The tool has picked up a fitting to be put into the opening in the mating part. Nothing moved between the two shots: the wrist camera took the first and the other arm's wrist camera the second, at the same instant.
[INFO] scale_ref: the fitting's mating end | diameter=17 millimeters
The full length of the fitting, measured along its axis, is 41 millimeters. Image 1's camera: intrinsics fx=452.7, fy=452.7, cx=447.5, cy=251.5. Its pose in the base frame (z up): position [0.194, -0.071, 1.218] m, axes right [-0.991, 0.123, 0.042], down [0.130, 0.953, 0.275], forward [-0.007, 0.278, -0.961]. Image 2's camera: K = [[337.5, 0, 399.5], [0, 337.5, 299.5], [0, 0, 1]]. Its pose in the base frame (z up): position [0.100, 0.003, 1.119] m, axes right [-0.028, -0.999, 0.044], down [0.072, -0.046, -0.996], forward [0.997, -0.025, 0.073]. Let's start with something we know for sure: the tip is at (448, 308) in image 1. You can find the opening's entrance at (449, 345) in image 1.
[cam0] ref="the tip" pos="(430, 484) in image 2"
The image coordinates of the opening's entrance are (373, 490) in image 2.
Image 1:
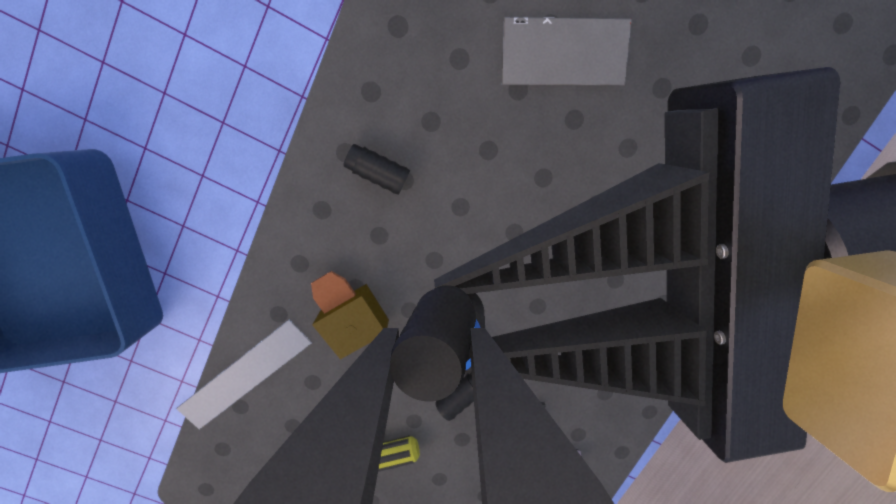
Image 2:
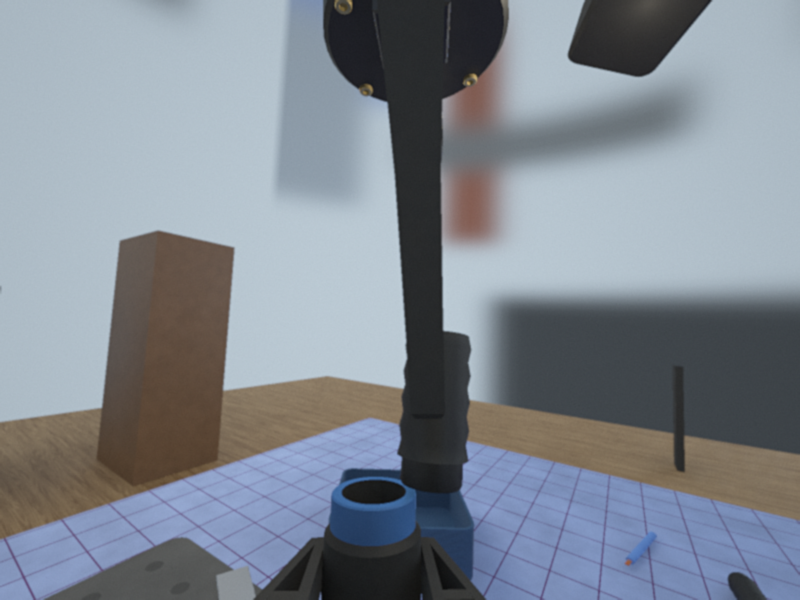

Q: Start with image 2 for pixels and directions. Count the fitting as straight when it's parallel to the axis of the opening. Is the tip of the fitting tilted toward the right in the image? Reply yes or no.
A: no

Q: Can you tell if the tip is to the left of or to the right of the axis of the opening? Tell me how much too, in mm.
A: Right, 16 mm

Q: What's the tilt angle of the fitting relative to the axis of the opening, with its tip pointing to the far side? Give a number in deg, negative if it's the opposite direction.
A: -5

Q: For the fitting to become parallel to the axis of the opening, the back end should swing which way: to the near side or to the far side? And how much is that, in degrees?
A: Near side, 5°

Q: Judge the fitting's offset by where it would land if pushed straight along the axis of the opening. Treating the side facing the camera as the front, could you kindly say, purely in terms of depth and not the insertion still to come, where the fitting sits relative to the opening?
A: In front of it
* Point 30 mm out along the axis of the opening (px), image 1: (444, 398)
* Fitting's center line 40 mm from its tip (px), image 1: (426, 367)
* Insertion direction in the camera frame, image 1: [0.05, -0.31, 0.95]
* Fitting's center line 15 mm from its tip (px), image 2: (433, 426)
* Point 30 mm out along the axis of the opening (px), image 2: (376, 379)
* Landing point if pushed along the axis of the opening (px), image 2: (430, 493)
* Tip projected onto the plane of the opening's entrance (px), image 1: (448, 305)

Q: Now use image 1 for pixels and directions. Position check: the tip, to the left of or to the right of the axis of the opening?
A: Left
